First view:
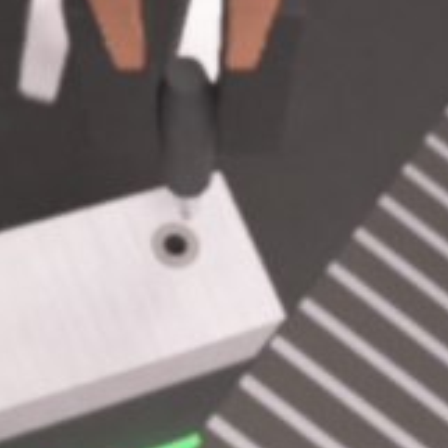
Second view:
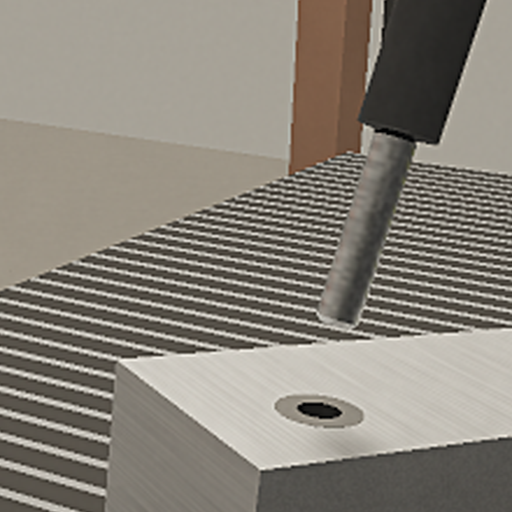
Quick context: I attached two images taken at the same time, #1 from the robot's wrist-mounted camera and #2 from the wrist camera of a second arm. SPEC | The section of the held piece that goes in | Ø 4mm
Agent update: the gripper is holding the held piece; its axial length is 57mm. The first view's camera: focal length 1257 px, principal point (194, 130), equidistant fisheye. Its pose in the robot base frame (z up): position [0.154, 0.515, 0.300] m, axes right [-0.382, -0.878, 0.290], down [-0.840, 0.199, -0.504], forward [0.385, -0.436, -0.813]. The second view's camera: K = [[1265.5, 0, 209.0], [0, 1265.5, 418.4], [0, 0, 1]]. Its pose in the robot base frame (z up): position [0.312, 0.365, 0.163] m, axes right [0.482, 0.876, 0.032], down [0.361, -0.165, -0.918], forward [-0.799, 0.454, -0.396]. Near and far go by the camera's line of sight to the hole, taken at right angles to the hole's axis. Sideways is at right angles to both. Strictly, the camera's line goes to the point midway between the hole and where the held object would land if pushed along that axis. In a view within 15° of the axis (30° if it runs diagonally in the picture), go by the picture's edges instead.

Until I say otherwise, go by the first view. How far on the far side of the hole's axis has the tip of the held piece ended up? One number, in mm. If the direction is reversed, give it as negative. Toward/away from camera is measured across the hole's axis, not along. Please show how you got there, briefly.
The first view: leading end at (188, 210), hole at (175, 245)
The second view: leading end at (334, 325), hole at (319, 410)
Let g be the gap along the axis, d the offset away from the first view's camera, and s the offset to the right in the first view
s ≈ -0.7 mm
In the first view it looks 6.1 mm out along the axis: 0.46 g + 0.89 d = 6.1
In the second view it looks 7.9 mm out along the axis: 0.94 g - 0.34 d + 0.06 s = 7.9
Solving: g = 9.2 mm, d = 2.1 mm
=> 2.1
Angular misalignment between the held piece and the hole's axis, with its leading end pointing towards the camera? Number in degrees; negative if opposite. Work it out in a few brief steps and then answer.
Leading end at (188, 210)
50 mm back along its center line: (186, 95)
If it were straight, that would be at (271, 43)
The difference has a component of 75.6 px closer to the camera
At about 6.32 px/mm, that's 75.6 / 6.32 = 12.0 mm
Its back end leans asin(12.0 / 50) = 14° that way, so its leading end points farther from the camera
=> -14
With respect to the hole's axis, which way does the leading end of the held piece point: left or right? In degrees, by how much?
8° right
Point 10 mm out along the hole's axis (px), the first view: (188, 219)
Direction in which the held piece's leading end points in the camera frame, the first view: [0.00, 0.35, 0.94]
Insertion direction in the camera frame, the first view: [-0.22, 0.49, 0.84]
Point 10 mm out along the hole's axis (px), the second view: (333, 310)
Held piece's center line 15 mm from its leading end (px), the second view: (387, 165)
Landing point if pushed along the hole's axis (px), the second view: (321, 419)
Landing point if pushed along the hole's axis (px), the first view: (176, 233)
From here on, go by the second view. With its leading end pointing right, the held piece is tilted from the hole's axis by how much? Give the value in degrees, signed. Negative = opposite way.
-10
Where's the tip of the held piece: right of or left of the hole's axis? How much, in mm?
0.3 mm right
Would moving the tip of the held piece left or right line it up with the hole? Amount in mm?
0.3 mm left
